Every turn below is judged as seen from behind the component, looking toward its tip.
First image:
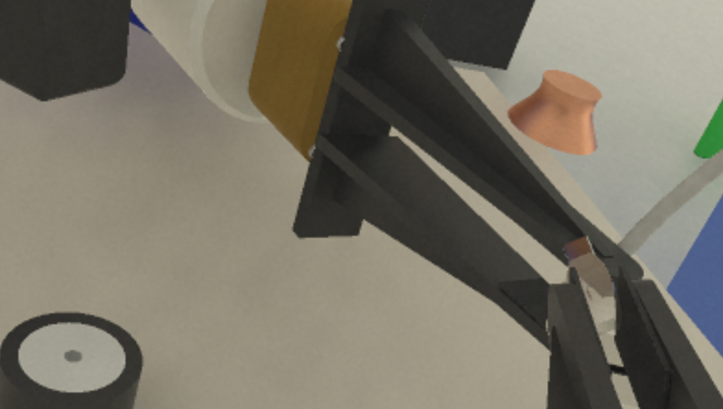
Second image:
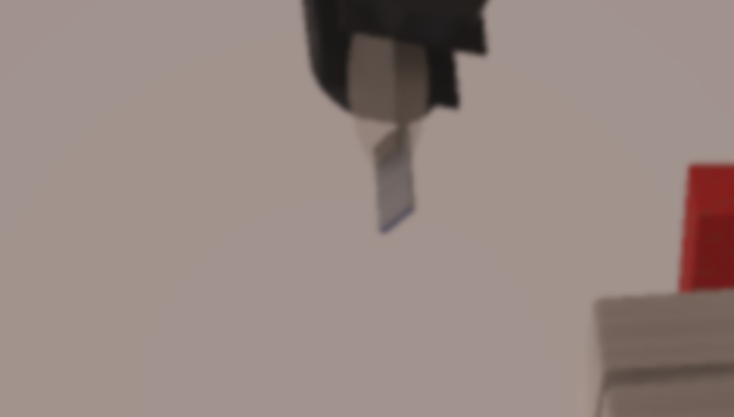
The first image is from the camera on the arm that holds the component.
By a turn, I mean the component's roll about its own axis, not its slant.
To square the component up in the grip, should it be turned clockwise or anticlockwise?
Clockwise
